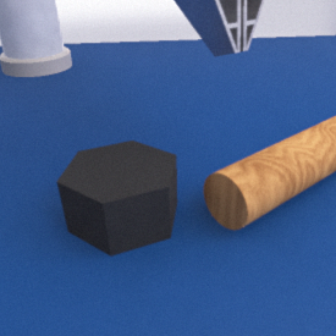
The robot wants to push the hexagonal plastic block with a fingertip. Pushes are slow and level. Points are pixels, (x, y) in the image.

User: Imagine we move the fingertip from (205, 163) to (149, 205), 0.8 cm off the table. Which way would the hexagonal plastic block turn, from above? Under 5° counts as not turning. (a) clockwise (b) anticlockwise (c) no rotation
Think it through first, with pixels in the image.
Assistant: In the image, it goes mostly left.
The center of mass is at (122, 193). Projected to the push's height, it's at (124, 205).
The push's line passes below the center of mass.
Pushing left, below the center of mass, turns it clockwise.
Answer: a
